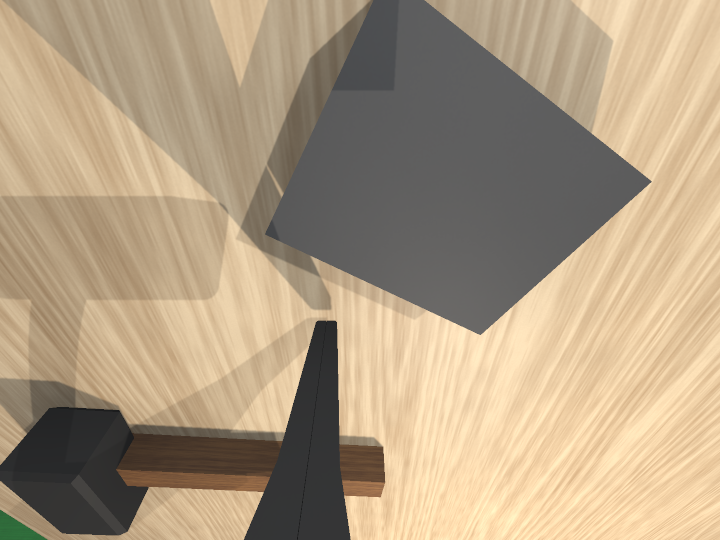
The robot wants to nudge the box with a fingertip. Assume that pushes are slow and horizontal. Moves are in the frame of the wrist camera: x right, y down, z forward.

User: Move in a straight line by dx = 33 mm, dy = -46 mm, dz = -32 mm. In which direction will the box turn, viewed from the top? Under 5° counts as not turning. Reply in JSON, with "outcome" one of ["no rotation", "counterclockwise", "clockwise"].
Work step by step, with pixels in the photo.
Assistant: The push goes from [327, 324] to [410, 208].
In the photo, it goes mostly up.
The center of mass is at [437, 189]. Projected to the push's height, it's at [433, 180].
The push's line passes through the center of mass.
Pushing up, through the center of mass, slides it with almost no turn.
Answer: {"outcome": "no rotation"}

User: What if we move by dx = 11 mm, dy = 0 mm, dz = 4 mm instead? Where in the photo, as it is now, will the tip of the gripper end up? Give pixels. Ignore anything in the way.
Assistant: [352, 323]
